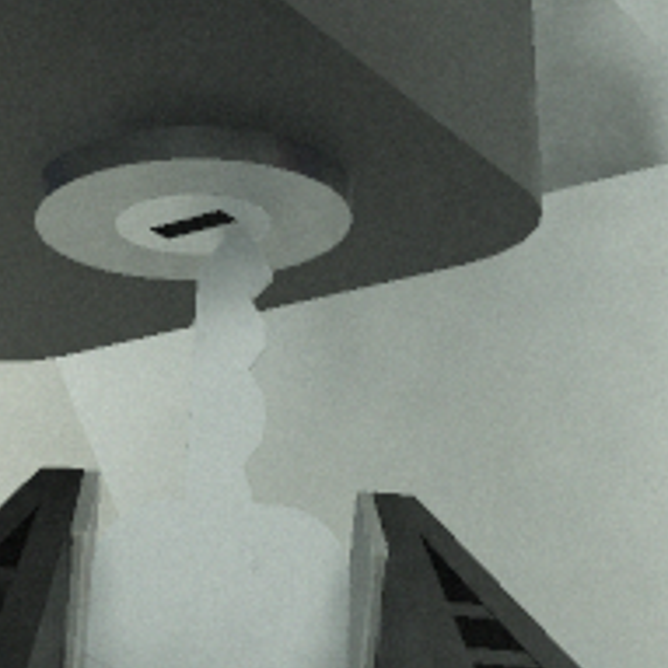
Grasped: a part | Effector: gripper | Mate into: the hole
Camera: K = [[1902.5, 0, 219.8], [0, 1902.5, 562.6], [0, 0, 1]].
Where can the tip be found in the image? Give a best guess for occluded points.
(238, 239)
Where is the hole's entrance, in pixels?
(193, 224)
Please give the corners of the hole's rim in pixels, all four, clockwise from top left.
(148, 228), (220, 209), (239, 220), (167, 238)
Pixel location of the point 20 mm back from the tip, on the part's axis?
(225, 486)
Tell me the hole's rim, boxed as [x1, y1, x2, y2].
[148, 209, 239, 238]
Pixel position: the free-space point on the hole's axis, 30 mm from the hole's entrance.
(197, 600)
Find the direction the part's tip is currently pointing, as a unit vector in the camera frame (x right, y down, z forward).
[0.05, -0.99, 0.14]
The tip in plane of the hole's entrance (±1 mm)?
Yes
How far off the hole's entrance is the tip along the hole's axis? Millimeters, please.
0 mm
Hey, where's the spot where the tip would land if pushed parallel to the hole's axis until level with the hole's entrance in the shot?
(238, 236)
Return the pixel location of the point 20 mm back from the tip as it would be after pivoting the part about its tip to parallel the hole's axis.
(242, 483)
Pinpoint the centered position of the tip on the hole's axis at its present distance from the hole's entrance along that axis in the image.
(193, 227)
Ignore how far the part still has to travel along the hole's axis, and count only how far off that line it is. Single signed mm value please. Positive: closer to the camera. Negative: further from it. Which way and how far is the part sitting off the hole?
-3
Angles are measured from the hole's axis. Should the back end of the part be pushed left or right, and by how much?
Right, 4°
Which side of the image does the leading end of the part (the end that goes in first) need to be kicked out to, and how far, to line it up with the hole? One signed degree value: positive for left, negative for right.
4°
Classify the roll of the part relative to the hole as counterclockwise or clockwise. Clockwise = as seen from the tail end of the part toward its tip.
Clockwise
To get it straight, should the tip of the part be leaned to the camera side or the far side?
Lean it 4° to the far side.
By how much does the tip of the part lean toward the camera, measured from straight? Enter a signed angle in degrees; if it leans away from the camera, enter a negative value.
4°
